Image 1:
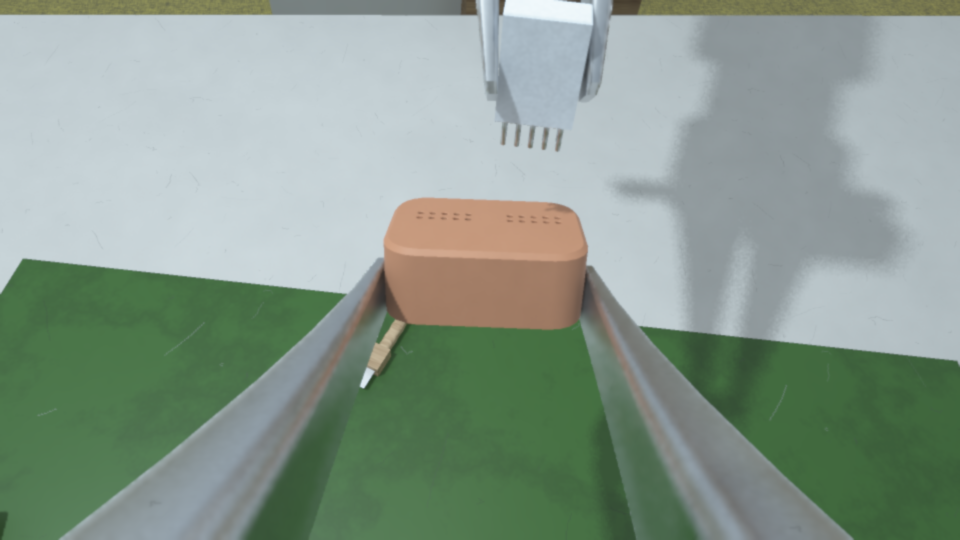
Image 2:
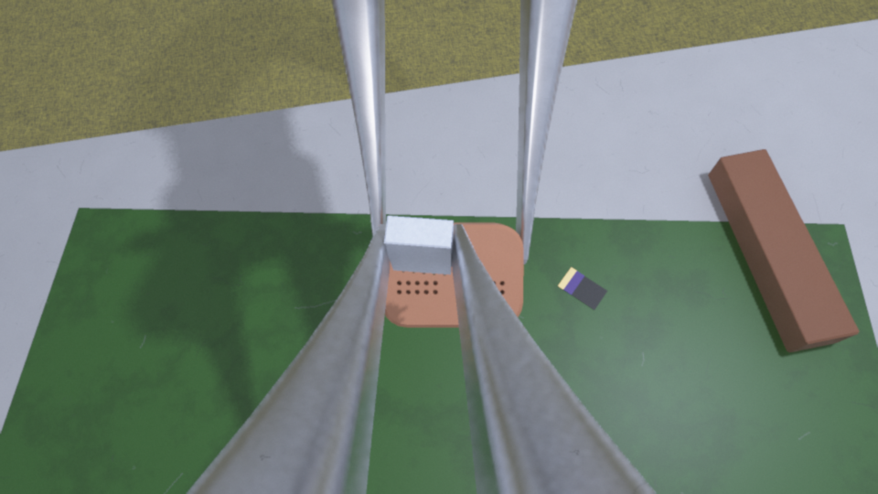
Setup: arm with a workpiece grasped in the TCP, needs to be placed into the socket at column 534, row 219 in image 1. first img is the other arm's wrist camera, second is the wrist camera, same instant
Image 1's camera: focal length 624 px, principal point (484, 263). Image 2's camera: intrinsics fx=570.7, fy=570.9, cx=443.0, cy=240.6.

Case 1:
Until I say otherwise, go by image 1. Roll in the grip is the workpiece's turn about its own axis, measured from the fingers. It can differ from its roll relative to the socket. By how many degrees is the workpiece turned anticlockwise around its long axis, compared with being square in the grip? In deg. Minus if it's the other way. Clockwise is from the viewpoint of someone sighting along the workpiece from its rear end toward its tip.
-6

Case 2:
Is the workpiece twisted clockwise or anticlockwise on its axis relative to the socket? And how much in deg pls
Clockwise, 5 degrees

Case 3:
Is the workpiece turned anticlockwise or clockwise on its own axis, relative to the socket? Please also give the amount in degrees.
Clockwise, 5 degrees

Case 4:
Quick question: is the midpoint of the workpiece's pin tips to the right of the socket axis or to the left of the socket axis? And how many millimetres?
Left, 1.8 mm

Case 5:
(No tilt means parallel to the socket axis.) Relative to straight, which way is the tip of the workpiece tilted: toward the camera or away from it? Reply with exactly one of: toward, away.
away

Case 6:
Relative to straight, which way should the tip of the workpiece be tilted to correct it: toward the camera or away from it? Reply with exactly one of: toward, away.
toward

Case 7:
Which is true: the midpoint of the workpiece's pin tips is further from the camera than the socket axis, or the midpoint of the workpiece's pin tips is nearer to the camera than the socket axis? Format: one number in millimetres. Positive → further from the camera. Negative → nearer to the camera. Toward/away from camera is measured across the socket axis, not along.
-8.1

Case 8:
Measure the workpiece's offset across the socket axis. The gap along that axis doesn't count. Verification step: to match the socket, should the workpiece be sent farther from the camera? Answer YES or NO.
YES

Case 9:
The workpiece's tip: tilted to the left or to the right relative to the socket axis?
Left

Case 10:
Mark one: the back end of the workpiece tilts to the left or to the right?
right

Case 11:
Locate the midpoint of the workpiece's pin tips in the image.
(530, 142)

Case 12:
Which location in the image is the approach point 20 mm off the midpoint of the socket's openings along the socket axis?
(541, 125)

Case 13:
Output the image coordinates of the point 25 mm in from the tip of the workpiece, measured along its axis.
(548, 15)

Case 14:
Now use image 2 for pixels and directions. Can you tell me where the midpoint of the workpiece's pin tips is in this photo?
(424, 267)

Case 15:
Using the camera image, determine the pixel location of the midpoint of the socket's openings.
(417, 287)

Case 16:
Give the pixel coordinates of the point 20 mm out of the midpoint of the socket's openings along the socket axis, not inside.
(414, 300)

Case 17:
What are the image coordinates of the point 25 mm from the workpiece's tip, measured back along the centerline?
(418, 233)

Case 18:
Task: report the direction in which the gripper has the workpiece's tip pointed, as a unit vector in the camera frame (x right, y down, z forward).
[0.02, 0.33, 0.94]

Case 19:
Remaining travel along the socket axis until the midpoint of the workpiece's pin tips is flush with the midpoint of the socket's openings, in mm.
18.6 mm

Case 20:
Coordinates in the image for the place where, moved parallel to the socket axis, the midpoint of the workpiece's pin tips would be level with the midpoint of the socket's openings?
(425, 259)

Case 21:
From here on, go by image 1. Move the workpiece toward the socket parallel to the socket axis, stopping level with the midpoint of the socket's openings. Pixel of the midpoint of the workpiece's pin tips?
(524, 233)
